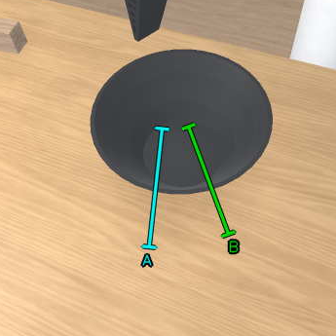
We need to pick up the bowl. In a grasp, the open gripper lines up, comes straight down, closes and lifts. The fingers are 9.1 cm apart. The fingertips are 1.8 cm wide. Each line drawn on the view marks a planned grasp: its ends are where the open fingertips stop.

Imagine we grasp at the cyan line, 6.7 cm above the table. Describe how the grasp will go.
The fingers miss it, and close on air.
